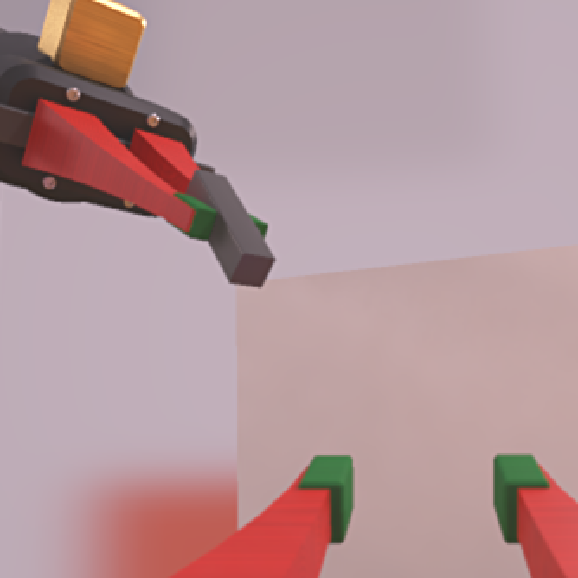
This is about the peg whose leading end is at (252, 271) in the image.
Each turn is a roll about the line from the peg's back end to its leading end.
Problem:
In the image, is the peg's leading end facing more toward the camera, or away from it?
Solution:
Toward
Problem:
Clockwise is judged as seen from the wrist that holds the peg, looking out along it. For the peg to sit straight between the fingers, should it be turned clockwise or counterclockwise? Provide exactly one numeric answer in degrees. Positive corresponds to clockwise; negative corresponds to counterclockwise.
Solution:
-4
